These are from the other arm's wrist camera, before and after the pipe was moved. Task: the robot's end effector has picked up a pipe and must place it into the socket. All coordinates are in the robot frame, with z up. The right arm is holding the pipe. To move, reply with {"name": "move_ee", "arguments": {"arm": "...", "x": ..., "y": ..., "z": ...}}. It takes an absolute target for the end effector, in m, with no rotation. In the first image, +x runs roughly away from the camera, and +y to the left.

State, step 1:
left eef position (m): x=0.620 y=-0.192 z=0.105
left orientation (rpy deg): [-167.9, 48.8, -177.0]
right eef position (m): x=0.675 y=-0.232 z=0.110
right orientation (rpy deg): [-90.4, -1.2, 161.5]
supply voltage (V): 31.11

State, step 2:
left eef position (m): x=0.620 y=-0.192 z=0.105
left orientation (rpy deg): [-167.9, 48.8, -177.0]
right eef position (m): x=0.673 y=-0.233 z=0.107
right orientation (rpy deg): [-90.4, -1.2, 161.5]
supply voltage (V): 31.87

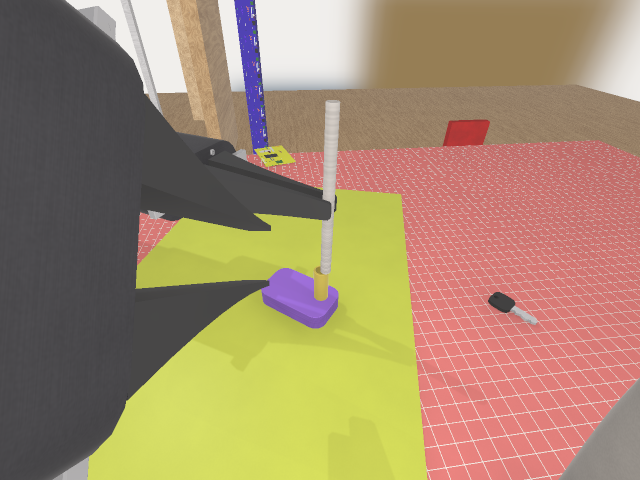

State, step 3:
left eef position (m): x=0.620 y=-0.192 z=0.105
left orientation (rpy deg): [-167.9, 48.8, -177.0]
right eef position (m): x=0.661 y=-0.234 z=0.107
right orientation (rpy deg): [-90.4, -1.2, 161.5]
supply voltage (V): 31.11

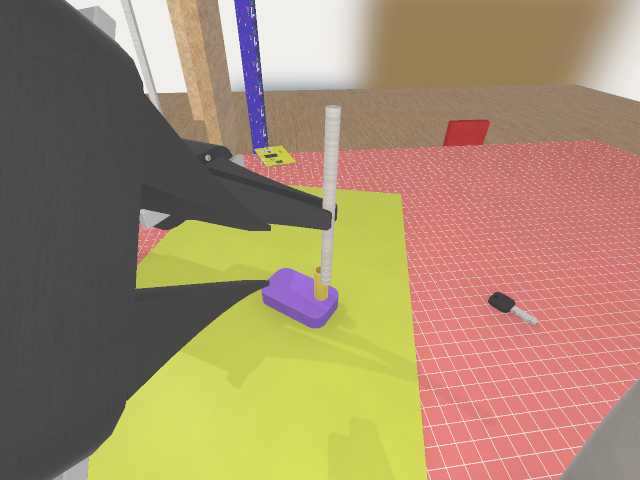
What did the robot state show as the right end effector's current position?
x=0.661 y=-0.234 z=0.107
